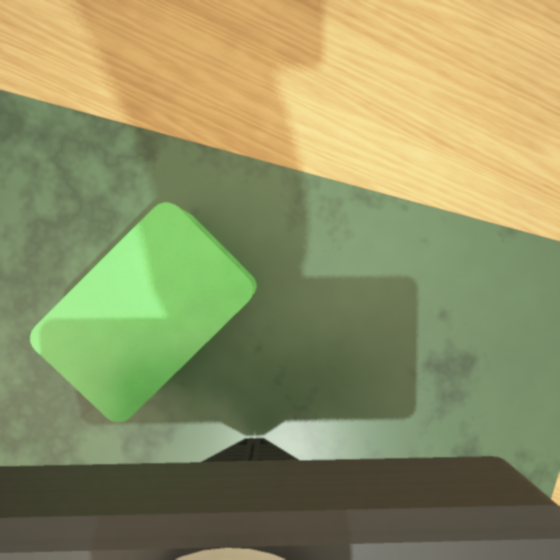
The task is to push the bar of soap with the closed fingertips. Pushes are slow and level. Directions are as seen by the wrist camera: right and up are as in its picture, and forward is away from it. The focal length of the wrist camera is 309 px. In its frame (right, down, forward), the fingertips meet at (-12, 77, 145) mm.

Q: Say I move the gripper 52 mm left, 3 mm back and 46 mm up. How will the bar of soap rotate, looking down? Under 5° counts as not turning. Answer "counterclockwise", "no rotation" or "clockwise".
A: clockwise
